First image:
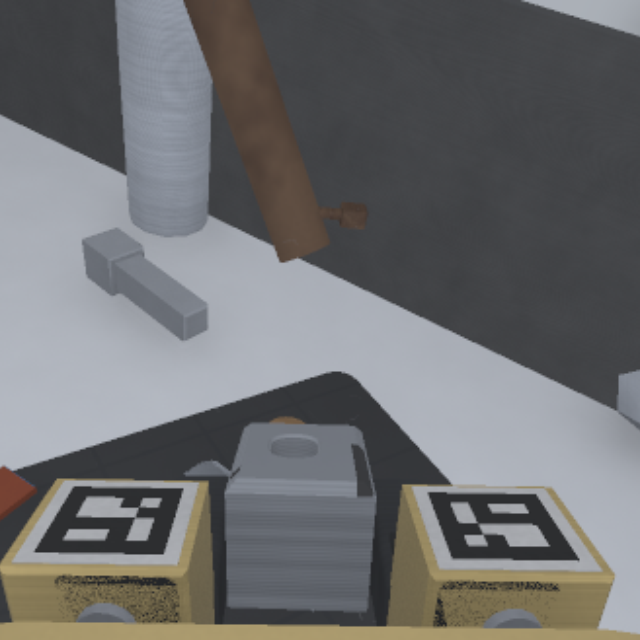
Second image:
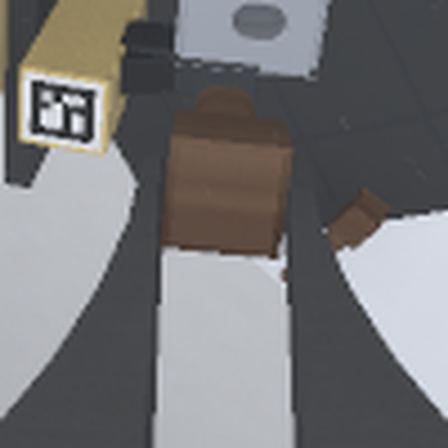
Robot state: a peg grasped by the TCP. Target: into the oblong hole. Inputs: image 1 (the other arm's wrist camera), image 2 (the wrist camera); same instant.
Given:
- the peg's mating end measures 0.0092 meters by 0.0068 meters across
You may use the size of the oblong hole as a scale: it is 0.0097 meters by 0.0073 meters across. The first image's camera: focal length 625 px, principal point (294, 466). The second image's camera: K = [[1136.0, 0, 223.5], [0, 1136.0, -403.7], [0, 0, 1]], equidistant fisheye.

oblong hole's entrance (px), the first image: (294, 445)
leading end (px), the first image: (304, 251)
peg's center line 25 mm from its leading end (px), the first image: (228, 34)
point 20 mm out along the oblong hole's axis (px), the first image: (297, 314)
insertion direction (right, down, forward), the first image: [-0.02, 0.92, 0.39]
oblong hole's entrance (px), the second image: (259, 23)
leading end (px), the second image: (224, 107)
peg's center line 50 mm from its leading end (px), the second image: (225, 180)
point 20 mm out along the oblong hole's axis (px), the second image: (261, 78)
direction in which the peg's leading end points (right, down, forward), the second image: [0.00, 0.27, 0.96]
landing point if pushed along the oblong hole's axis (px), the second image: (226, 23)
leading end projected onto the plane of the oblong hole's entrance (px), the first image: (298, 459)
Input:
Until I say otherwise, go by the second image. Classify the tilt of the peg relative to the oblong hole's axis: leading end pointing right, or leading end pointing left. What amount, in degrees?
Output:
left, 1.0°
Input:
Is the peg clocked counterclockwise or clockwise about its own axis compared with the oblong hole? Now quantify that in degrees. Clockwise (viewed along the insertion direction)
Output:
counterclockwise, 0.7°
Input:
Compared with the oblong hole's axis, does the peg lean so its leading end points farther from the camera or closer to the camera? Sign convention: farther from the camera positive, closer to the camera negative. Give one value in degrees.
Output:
22.0
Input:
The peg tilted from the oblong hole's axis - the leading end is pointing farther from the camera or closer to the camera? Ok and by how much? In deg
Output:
farther, 22.0°
